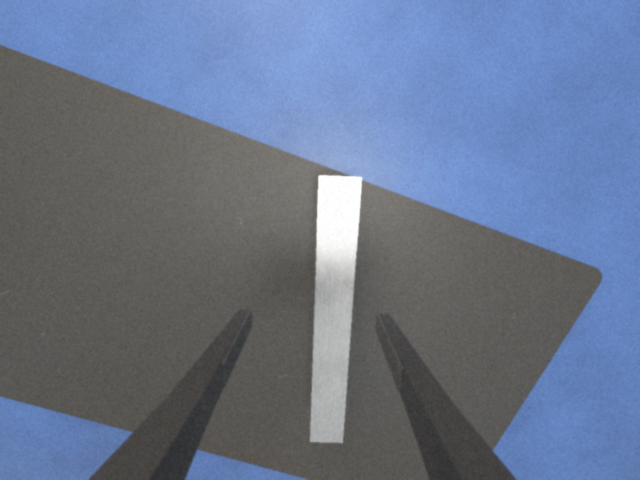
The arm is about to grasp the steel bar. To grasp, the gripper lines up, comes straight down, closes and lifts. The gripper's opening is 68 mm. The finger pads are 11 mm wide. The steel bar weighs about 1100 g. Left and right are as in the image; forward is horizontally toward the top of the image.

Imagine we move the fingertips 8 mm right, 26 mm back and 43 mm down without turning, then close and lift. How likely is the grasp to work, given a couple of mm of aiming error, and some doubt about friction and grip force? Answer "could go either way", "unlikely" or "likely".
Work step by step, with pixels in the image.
Open fingertips: [279, 318] and [372, 321]
Their height above the table: 12 mm
Way in: clear.
The fingers overlap it by 19 mm from their tips.
Width at the pads: 23 mm
Once gripped, the pads press on it head-on.
Weight: about 1100 g
Center of mass: [331, 314], 7 mm horizontally from the middle of where it's gripped
The pads can hold that.
Answer: likely
